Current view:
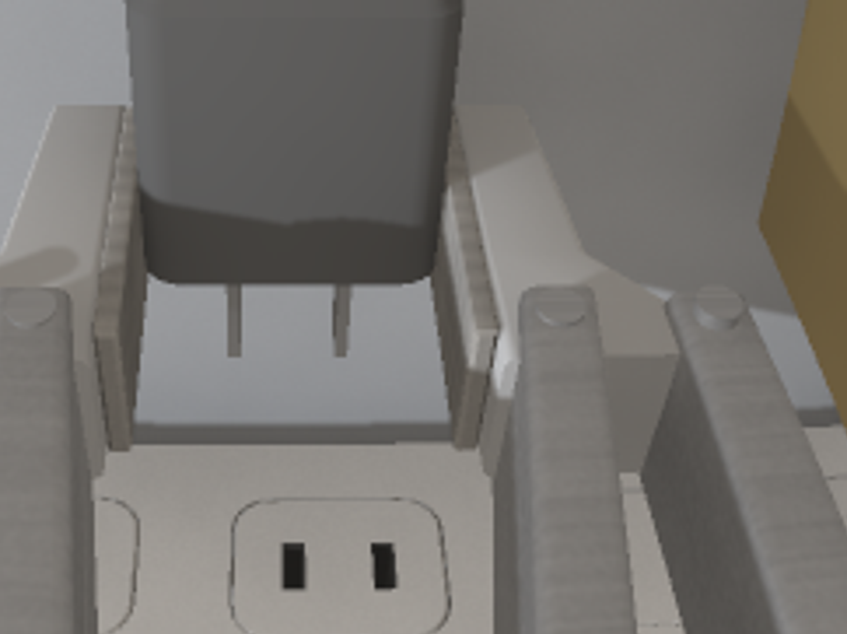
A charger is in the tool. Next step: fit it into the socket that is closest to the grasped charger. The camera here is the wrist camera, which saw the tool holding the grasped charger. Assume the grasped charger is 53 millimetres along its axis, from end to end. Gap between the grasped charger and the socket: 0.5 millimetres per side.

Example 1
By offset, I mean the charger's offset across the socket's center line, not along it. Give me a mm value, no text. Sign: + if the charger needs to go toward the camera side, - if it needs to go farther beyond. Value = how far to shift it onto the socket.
6.6

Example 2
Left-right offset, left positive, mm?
8.2 mm

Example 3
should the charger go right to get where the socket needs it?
yes
